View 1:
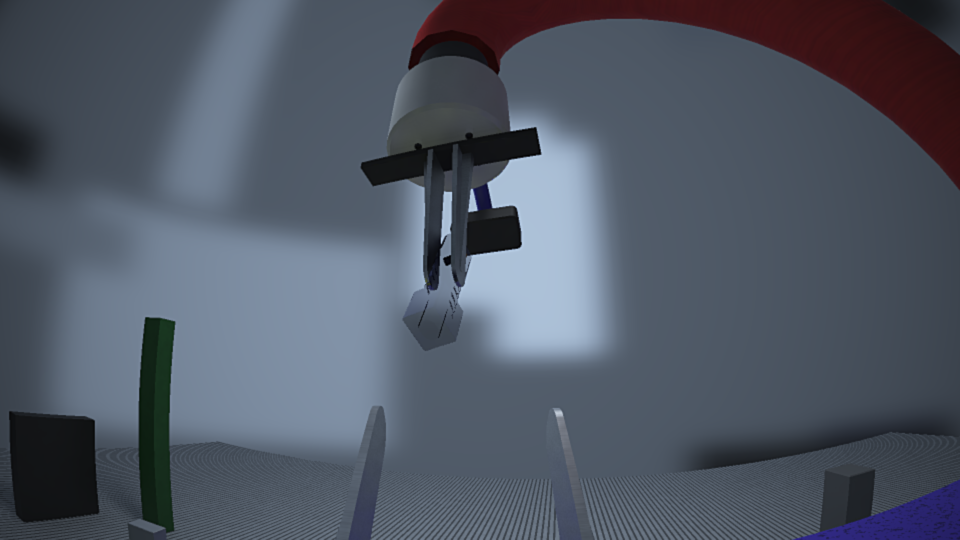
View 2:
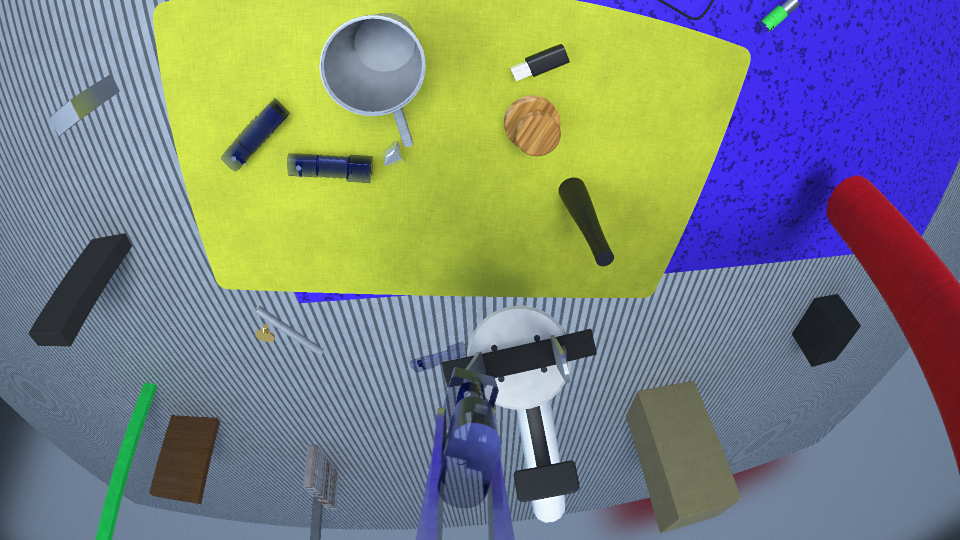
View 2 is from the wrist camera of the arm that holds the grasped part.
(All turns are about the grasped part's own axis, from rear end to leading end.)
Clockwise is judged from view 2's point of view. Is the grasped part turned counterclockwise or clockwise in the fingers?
Clockwise

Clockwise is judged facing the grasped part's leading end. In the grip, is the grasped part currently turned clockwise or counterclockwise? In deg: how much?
15° counterclockwise
